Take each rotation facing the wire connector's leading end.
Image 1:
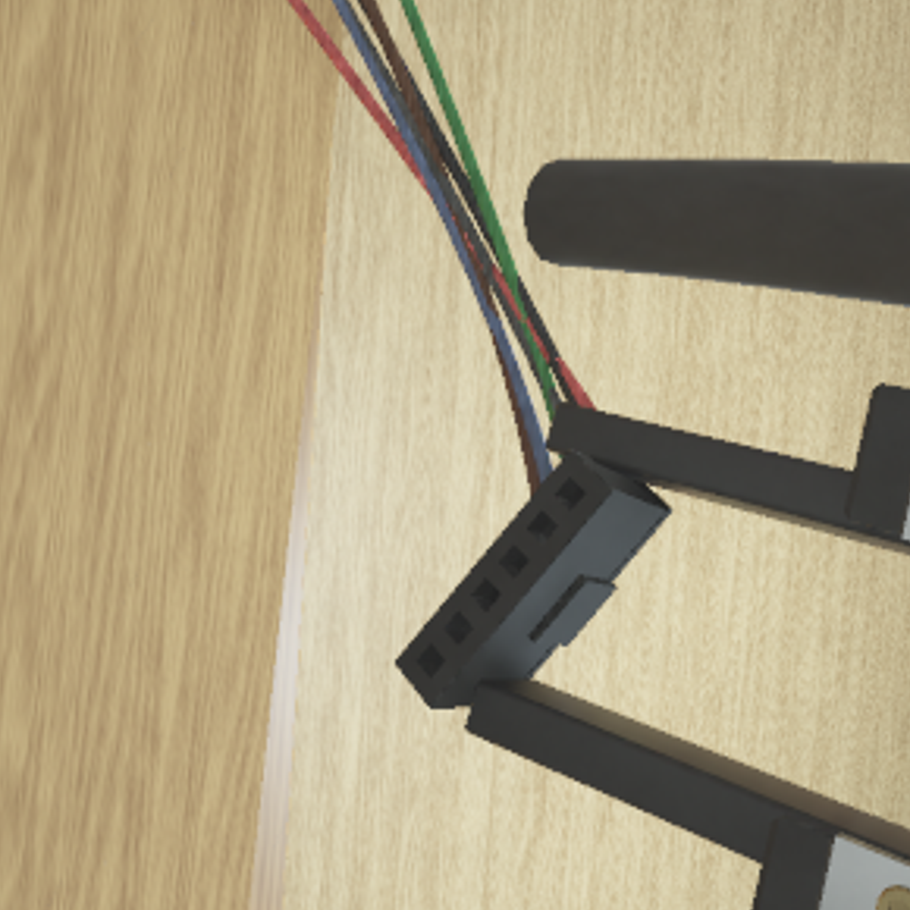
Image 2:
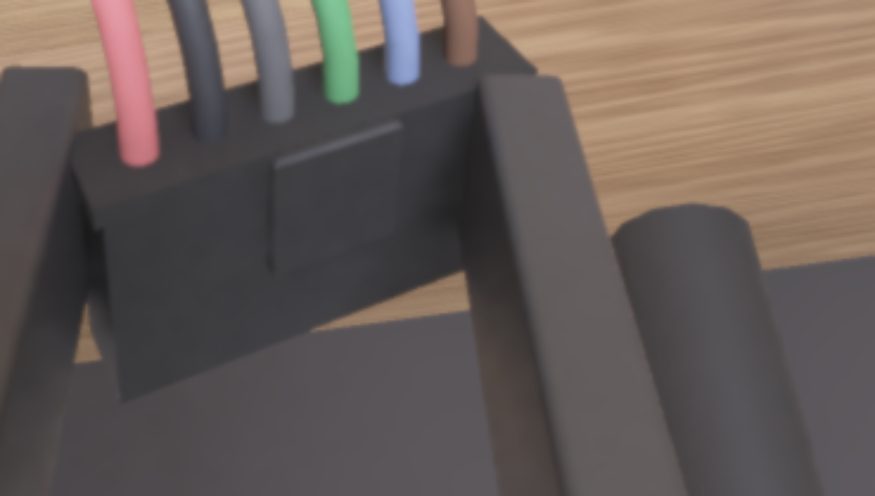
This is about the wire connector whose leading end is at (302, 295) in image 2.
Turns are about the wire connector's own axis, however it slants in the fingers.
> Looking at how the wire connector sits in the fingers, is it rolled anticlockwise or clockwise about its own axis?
Clockwise
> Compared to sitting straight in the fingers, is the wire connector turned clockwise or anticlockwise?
Clockwise
